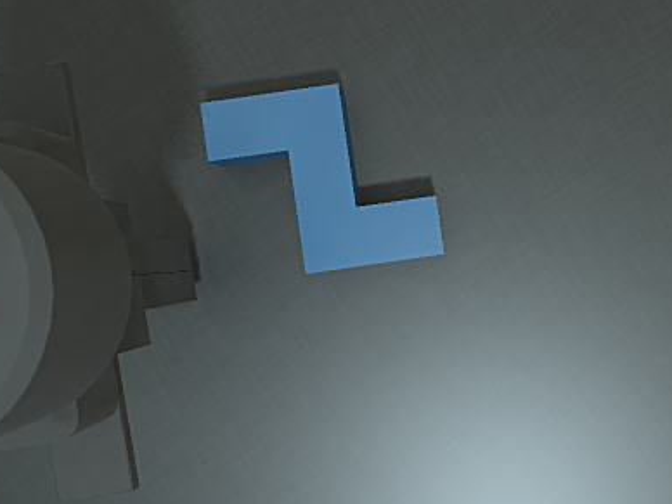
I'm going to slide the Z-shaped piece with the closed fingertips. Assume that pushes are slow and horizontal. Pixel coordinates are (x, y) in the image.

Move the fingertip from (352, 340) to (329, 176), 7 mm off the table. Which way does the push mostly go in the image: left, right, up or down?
up

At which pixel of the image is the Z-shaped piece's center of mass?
(326, 181)

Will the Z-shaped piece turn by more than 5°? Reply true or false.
false
